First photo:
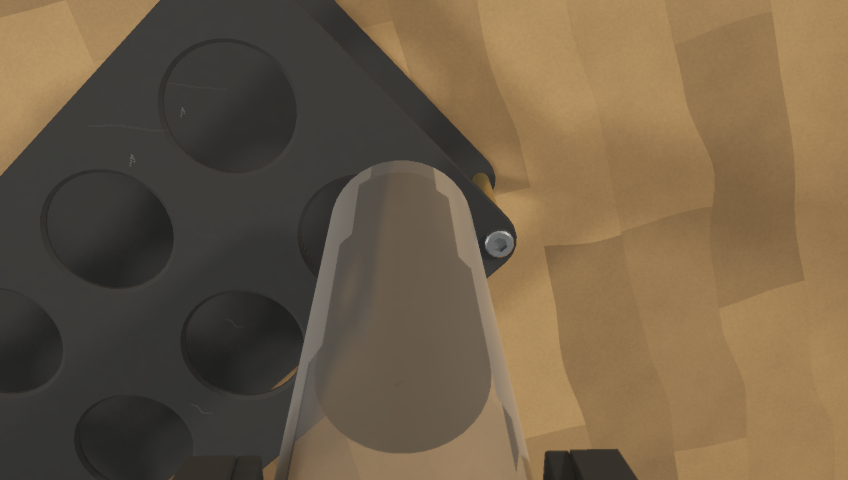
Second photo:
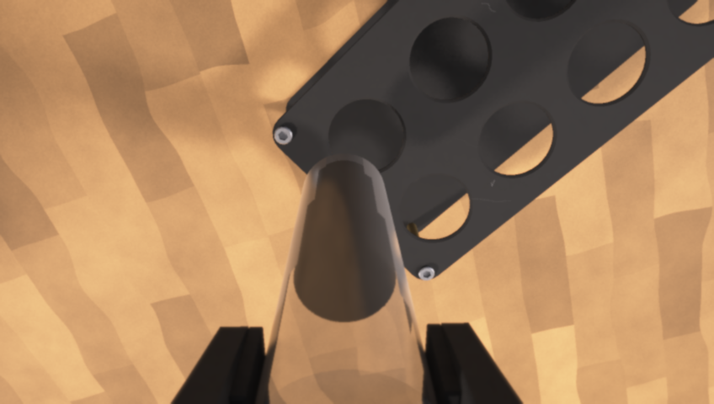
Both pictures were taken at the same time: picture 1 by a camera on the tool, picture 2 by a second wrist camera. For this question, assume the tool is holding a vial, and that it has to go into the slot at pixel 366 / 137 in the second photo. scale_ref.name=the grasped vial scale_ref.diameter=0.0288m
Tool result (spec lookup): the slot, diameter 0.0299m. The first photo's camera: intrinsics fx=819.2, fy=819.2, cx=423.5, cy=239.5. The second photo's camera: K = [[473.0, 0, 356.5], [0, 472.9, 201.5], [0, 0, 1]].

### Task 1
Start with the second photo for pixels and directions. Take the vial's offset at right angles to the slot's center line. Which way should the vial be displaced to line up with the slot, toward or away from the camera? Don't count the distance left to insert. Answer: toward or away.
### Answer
toward

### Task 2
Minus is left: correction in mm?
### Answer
10.0 mm

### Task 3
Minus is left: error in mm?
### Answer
-10.0 mm
